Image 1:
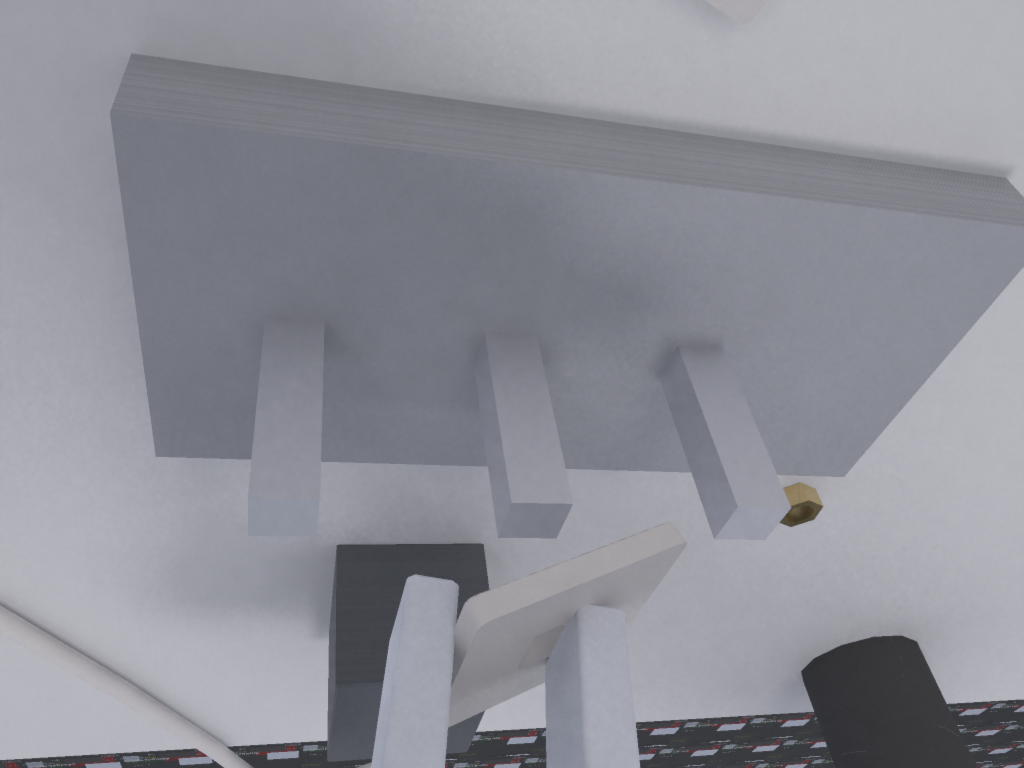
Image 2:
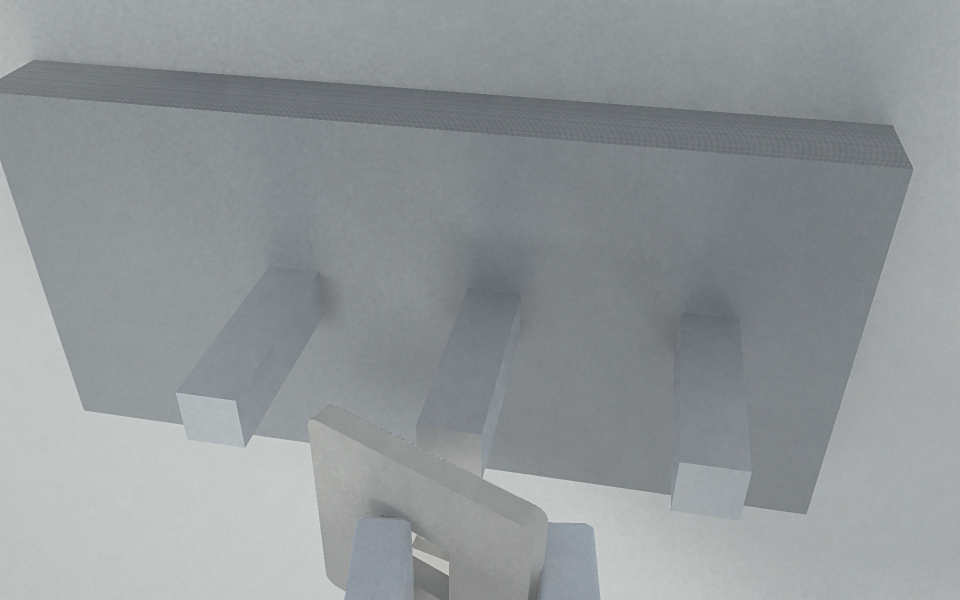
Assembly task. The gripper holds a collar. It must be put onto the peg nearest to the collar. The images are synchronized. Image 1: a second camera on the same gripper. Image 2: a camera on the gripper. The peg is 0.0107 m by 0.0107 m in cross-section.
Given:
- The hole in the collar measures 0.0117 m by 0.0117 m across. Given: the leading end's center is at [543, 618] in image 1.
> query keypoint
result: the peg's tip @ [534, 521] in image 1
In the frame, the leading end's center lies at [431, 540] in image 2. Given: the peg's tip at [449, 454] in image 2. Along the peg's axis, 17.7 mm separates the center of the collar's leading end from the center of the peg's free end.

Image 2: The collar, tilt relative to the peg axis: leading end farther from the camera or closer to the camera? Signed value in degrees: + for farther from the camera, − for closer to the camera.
-5
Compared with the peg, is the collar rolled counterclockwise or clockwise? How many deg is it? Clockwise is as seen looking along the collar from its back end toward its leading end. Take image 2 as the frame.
clockwise, 2 deg
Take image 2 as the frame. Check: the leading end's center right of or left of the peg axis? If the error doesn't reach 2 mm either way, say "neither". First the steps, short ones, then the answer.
Leading end at [431, 540], peg at [449, 454]
Gap along the axis ≈ 17.7 mm
Pushed straight on, it lands at [457, 455]
Its miss has a component of 8.6 px right
Scale that way ≈ 6.19 px/mm
Offset = 8.6 / 6.19 = 1.4 mm
=> neither
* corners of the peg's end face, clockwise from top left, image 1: [511, 502], [573, 503], [556, 538], [497, 537]
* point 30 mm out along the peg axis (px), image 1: [565, 695]
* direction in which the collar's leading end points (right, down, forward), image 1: [-0.48, -0.70, 0.53]
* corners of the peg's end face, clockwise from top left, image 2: [415, 425], [481, 434], [481, 482], [418, 473]
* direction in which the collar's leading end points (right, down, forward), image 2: [0.54, -0.48, 0.69]
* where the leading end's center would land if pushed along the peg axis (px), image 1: [526, 521]
